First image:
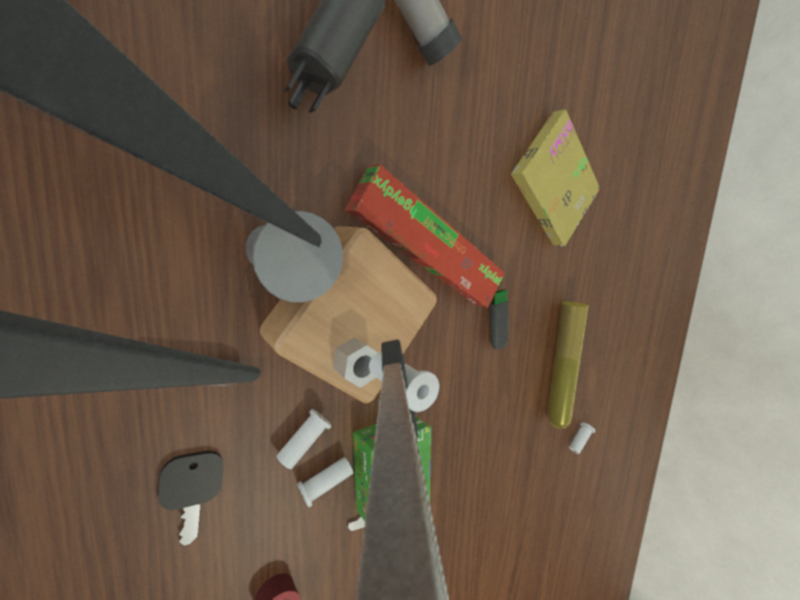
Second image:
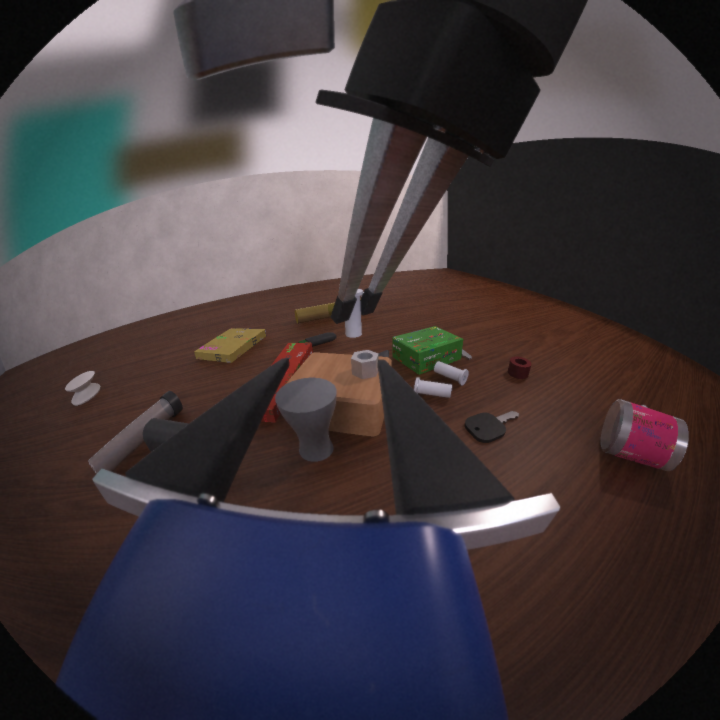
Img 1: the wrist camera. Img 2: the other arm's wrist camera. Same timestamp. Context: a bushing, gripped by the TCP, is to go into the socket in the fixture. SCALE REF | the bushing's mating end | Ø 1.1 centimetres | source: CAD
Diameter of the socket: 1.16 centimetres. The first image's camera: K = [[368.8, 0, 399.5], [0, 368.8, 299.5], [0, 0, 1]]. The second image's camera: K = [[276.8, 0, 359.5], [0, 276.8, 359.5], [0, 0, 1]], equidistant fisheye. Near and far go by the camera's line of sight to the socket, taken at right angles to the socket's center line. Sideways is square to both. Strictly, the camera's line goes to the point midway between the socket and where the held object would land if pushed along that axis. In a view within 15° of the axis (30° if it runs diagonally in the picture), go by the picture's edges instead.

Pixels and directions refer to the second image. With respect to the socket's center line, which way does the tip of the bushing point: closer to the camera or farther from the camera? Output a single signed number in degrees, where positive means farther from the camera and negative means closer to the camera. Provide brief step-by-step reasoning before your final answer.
If it were straight, the bushing would be seen about 68° from end-on
It's seen about 68° from end-on
Its rear end leans 68 - 68 = 0°
Answer: 0

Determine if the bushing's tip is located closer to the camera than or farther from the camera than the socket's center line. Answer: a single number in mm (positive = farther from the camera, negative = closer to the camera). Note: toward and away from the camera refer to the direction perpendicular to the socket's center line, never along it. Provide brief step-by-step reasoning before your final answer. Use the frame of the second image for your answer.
The second image: tip at (353, 334), socket at (364, 356)
The first image: tip at (380, 364), socket at (363, 366)
Let g be the gap along the axis, d the offset away from the second image's camera, and s the offset to the right in the second image
s ≈ -7.1 mm
In the second image it looks 15.1 mm out along the axis: 0.9 g + 0.45 d + 0.01 s = 15.1
In the first image it looks 5.2 mm out along the axis: 0.58 g + 0.78 d + 0.24 s = 5.2
Solving: g = 19.8 mm, d = -5.9 mm
Answer: -5.9

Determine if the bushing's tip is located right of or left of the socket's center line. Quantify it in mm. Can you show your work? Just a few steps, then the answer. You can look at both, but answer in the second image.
Tip at (353, 334), socket at (364, 356)
Gap along the axis ≈ 20.0 mm
Pushed straight in, it lands at (355, 360)
Its miss has a component of 9.8 px left
Scale that way ≈ 1.38 px/mm
Offset = 9.8 / 1.38 = 7.1 mm
Answer: 7.1 mm left
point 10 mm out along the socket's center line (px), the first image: (373, 374)
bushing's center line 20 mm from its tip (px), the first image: (406, 381)
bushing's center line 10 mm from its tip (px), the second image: (352, 320)
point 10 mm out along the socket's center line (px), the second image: (364, 343)
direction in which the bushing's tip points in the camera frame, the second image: [0.04, 0.89, 0.46]
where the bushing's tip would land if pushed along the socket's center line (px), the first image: (358, 349)

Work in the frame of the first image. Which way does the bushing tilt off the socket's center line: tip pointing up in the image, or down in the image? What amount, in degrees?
0°

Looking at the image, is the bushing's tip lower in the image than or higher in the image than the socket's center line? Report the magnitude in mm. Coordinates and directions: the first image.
5.2 mm higher
